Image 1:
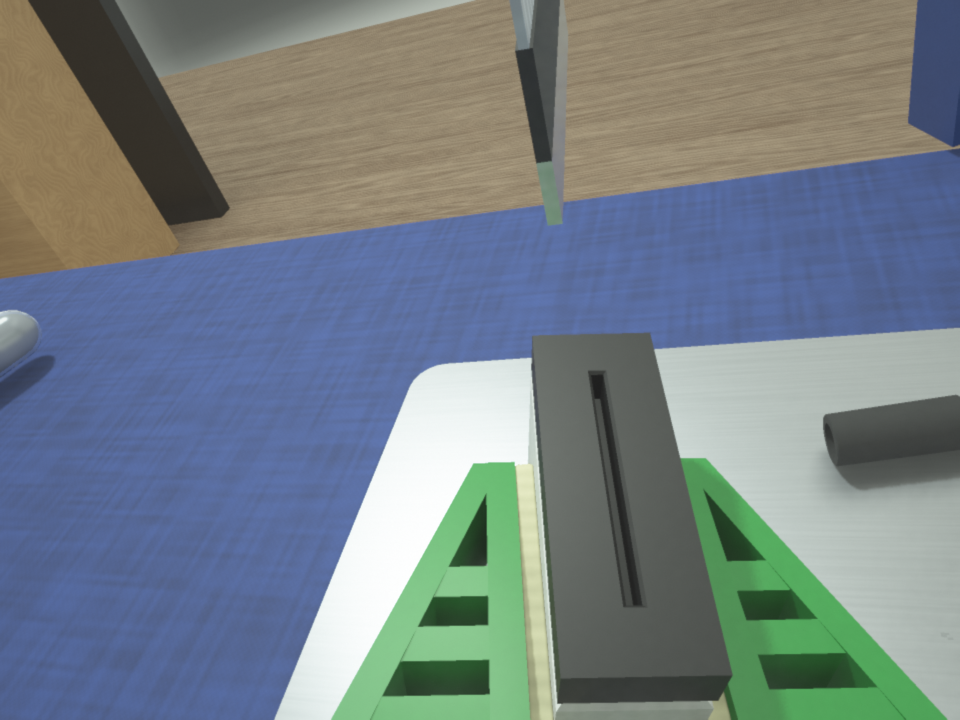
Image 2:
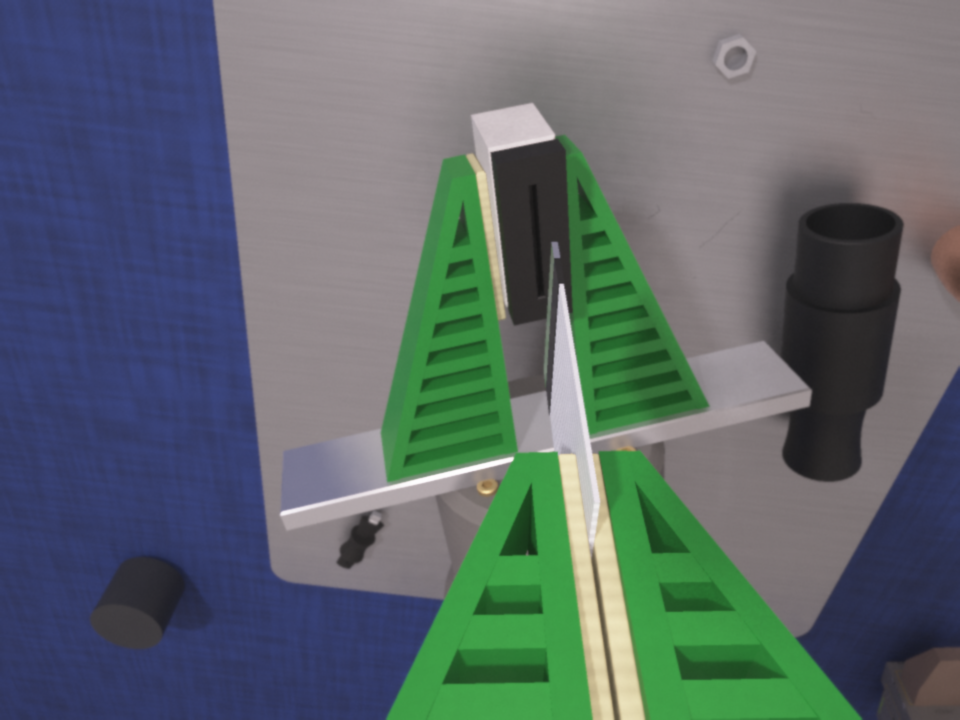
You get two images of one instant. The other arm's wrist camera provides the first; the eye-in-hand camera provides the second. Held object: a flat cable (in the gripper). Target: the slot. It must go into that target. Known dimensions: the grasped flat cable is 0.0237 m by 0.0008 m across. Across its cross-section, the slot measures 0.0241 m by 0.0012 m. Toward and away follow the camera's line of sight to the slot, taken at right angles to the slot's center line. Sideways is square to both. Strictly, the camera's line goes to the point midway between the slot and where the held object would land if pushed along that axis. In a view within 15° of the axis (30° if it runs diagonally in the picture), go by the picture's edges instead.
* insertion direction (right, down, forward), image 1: [0.02, 0.69, 0.72]
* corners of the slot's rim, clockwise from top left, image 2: (530, 186), (536, 185), (544, 296), (538, 297)
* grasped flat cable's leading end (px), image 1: (559, 114)
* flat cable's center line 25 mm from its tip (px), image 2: (567, 433)
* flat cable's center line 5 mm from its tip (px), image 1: (548, 40)
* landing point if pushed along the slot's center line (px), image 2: (504, 215)

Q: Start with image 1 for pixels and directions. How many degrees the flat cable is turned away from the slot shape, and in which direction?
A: 6° clockwise

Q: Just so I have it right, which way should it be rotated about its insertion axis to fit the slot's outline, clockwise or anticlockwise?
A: Anticlockwise
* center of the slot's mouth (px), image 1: (613, 473)
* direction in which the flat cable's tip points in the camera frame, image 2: [-0.01, -0.65, 0.76]

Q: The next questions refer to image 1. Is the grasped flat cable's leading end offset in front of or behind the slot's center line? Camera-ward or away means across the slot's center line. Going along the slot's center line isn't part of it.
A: behind

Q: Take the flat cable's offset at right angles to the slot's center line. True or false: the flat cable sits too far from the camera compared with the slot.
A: True
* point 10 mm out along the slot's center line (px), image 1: (627, 398)
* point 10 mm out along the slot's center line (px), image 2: (552, 273)
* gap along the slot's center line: 30 mm

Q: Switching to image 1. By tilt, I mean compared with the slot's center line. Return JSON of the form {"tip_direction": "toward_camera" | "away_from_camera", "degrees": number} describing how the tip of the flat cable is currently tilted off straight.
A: {"tip_direction": "away_from_camera", "degrees": 2}

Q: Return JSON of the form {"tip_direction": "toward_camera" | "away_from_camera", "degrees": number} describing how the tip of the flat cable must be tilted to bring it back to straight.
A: {"tip_direction": "toward_camera", "degrees": 2}
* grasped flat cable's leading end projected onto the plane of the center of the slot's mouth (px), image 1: (543, 408)
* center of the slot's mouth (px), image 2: (537, 244)
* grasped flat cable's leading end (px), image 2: (550, 310)
